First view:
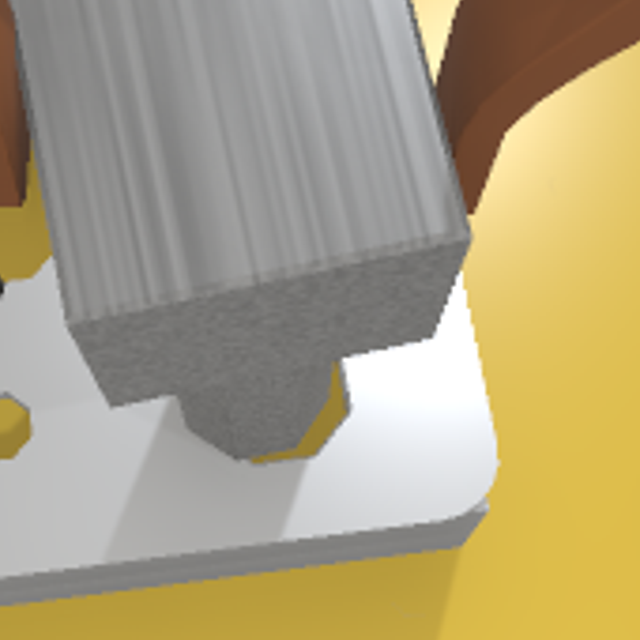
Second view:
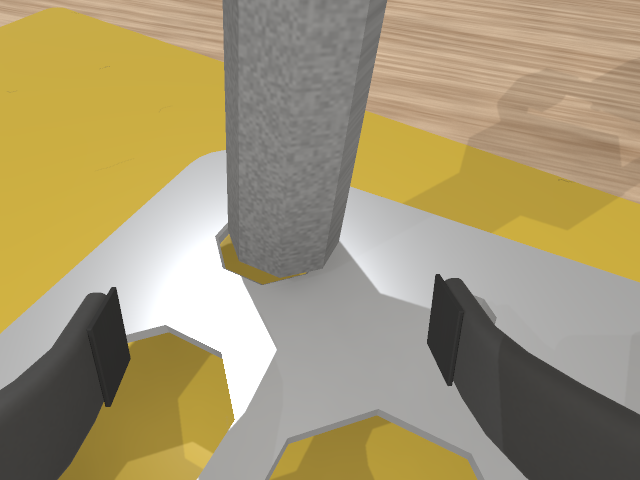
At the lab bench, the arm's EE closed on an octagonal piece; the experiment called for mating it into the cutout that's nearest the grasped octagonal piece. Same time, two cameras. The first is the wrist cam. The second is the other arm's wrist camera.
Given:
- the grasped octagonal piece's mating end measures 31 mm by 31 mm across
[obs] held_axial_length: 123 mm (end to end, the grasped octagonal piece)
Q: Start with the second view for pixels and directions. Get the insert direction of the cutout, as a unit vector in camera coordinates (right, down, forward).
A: [0.00, 0.68, 0.74]
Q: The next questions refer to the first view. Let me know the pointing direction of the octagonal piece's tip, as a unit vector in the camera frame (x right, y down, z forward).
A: [0.08, 0.16, 0.98]
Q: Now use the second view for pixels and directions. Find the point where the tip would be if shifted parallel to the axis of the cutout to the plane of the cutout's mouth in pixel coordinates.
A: (284, 245)
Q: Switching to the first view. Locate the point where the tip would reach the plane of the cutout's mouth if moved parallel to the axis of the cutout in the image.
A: (251, 393)
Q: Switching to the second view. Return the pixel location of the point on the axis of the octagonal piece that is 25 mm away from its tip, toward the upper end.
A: (289, 171)
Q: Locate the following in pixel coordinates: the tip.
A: (283, 239)
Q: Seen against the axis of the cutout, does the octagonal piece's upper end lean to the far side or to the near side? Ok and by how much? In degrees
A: 3° to the far side
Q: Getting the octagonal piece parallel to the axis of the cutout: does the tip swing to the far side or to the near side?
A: Far side
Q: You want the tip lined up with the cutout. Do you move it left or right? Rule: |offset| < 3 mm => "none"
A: Left
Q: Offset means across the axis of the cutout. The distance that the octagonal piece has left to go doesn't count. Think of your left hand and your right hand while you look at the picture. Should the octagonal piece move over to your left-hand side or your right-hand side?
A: It should move over to the left-hand side.
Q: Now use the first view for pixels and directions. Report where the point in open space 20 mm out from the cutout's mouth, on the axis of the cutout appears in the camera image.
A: (278, 353)
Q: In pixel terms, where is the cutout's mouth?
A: (273, 391)
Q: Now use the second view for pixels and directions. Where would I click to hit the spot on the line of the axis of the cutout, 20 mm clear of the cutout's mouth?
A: (265, 191)
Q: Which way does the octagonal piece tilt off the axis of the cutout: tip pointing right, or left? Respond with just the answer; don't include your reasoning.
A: Left
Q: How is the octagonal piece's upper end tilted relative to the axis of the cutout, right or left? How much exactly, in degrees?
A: 7° right
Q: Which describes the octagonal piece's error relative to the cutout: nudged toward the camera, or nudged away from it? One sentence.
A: It's nudged toward the camera.
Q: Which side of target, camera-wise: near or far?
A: Near.
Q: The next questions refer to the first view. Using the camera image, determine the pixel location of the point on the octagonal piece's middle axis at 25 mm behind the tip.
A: (248, 352)
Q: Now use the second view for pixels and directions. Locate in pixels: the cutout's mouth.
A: (271, 239)
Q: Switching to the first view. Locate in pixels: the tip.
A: (251, 388)
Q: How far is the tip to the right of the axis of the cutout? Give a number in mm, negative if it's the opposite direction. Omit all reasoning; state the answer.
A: -4.7
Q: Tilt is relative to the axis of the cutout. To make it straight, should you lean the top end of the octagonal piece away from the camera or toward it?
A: away
